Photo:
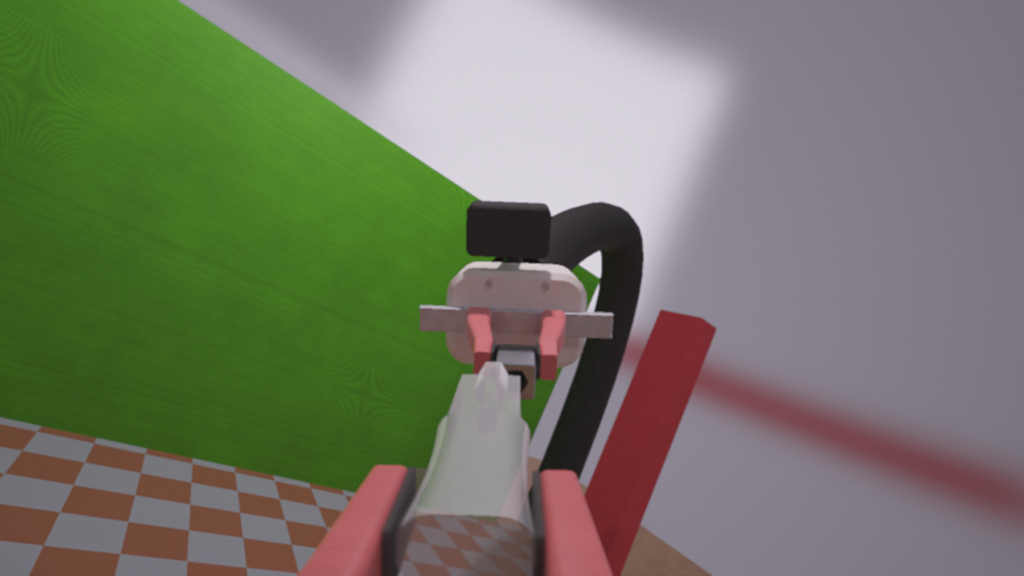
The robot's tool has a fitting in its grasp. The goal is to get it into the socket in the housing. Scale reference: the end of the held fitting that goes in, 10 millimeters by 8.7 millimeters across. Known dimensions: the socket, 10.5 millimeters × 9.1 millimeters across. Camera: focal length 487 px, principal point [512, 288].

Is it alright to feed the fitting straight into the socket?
Not yet. Shift the fitting 8.1 mm to the right and 9.1 mm further from the camera. Then guide it straight in.
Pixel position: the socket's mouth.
[515, 381]
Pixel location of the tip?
[493, 373]
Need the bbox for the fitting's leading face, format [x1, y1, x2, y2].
[480, 362, 506, 385]
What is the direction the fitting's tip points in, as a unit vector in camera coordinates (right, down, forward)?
[0.01, -0.12, 0.99]
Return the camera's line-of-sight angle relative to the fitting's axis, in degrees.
17.2
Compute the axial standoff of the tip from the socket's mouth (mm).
19.7
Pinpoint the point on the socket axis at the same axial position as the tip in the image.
[514, 400]
